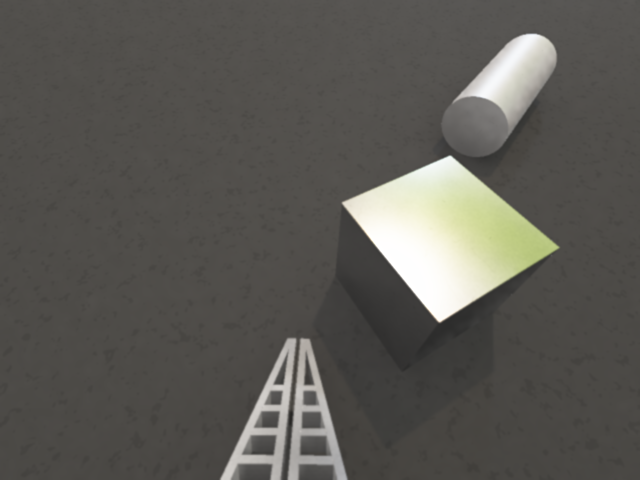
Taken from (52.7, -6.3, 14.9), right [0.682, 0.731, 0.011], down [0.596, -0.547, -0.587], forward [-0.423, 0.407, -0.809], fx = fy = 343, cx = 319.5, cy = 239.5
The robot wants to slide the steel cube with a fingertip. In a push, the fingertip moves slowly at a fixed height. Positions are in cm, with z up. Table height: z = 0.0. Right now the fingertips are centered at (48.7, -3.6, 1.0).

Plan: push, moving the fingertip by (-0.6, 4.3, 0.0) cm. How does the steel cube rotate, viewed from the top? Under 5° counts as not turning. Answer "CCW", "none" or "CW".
CW
